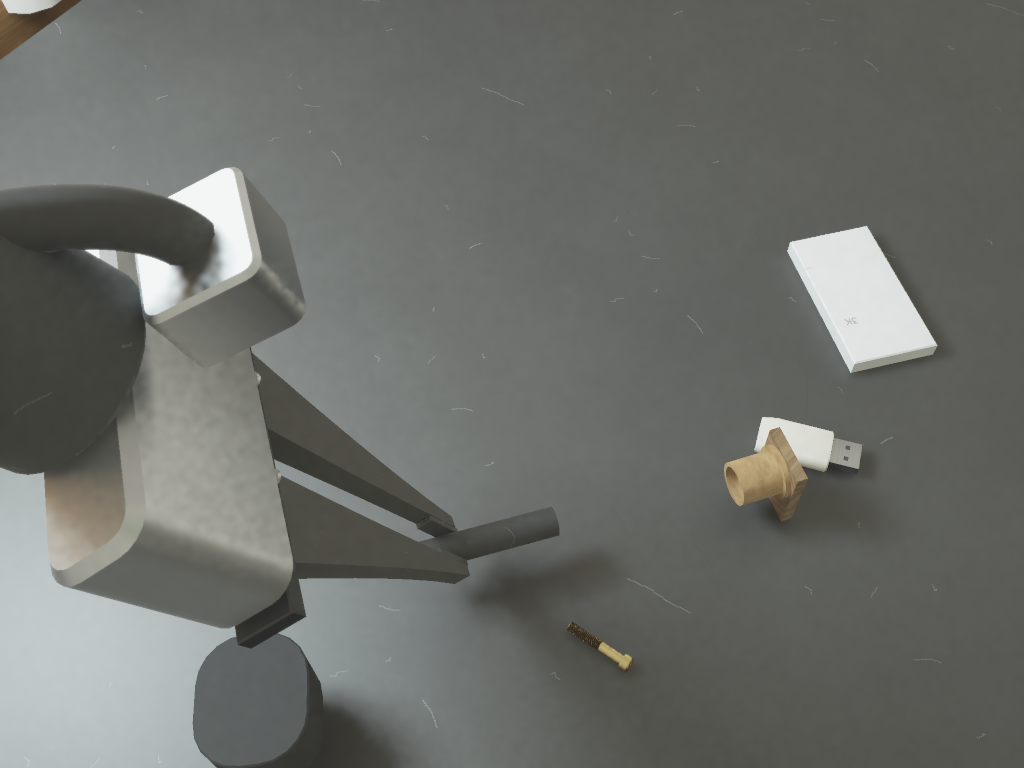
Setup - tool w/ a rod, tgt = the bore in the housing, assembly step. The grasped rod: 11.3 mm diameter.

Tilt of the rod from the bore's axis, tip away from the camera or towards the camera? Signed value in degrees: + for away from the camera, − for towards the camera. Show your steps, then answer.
If it were straight, the rod would be seen about 82° from end-on
It's seen about 79° from end-on
Its tail end leans 82 - 79 = 3° towards the camera, so its tip points away from the camera
So: 3

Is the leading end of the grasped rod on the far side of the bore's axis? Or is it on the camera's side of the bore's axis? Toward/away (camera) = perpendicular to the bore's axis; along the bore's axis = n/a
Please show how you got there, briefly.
Tip at [554, 521], bore at [733, 484]
Gap along the axis ≈ 70.1 mm
Pushed straight in, it lands at [726, 469]
Its miss has a component of 2.0 px away from the camera
Scale that way ≈ 0.83 px/mm
Offset = 2.0 / 0.83 = 2.4 mm
So: Far side
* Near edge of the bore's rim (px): [739, 482]
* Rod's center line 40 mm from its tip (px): [452, 548]
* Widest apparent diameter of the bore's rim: 37 px
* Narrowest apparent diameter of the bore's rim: 12 px
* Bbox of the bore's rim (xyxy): [725, 466, 742, 501]
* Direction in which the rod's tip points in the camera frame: [0.96, -0.23, 0.19]
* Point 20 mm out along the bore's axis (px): [685, 498]
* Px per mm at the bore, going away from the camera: 0.8
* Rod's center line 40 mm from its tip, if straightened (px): [452, 551]
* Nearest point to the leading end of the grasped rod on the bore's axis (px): [560, 536]
